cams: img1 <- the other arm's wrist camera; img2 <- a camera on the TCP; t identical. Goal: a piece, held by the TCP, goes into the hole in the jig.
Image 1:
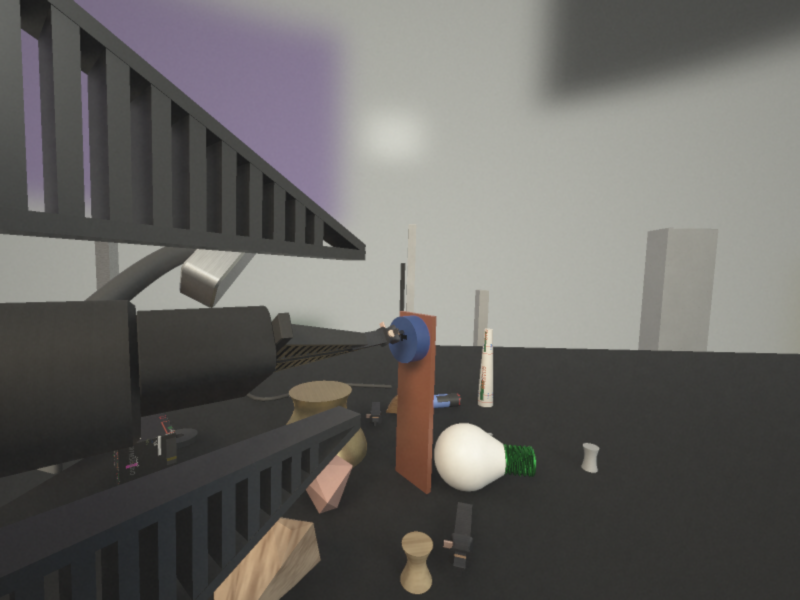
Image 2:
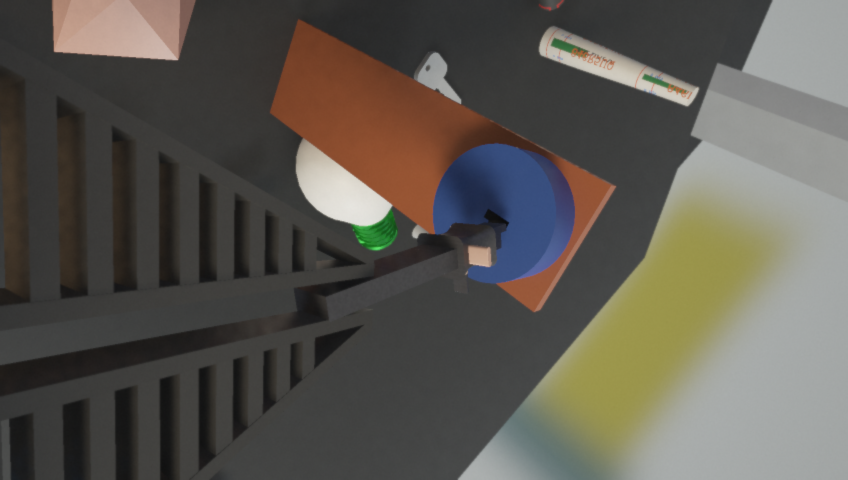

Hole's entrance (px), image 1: (403, 336)
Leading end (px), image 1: (401, 332)
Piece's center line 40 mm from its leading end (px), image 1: (368, 339)
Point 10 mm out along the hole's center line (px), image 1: (394, 338)
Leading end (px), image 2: (496, 235)
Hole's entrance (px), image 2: (492, 227)
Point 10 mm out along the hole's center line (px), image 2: (474, 227)
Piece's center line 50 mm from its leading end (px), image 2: (356, 287)
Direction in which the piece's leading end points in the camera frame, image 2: [0.69, -0.22, 0.69]
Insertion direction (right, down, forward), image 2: [0.61, -0.04, 0.79]
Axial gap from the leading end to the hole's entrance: 3 mm
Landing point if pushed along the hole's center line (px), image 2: (502, 234)
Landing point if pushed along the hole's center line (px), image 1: (404, 332)

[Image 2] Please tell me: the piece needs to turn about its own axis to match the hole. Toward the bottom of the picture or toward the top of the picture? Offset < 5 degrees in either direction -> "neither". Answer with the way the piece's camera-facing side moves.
Down

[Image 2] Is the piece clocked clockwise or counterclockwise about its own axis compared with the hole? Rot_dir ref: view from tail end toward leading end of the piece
Counterclockwise

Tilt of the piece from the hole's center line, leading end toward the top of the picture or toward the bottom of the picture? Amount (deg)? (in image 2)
Up, 10.5 degrees

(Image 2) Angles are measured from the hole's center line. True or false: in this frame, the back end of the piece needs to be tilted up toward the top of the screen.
True

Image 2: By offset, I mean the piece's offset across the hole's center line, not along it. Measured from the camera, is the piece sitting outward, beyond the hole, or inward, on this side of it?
Inward

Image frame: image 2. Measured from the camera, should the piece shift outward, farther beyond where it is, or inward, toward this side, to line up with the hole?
Outward

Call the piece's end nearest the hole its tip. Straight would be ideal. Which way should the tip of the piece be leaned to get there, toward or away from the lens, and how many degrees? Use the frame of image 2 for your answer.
Away from the lens, 7.5°

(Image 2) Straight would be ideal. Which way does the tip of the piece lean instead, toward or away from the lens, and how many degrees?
Toward the lens, 7.5°

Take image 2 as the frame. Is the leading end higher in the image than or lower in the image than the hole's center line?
Lower

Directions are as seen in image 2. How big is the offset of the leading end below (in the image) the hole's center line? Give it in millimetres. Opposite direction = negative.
2
